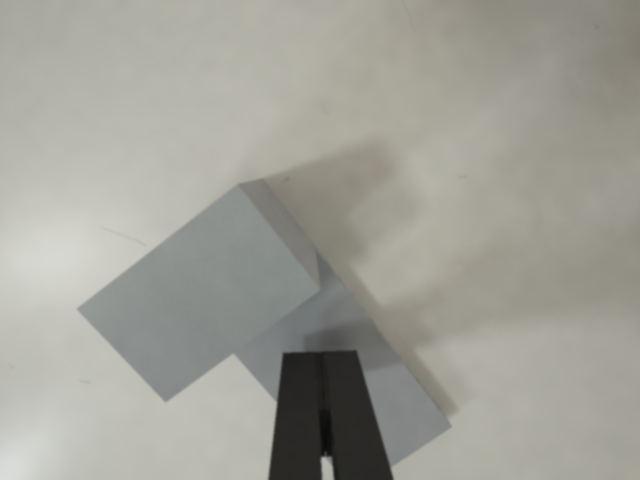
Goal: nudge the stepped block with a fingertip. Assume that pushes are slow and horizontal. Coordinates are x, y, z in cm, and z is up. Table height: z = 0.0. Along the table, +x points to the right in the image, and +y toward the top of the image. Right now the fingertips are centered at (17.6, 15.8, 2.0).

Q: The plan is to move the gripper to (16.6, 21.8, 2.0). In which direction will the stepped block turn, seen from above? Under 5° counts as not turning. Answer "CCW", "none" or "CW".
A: CCW

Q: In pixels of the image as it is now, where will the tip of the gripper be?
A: (295, 232)

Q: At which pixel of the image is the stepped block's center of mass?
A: (263, 306)

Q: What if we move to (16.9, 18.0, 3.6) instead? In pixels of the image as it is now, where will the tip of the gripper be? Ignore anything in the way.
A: (305, 341)

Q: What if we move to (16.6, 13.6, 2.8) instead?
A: (297, 429)
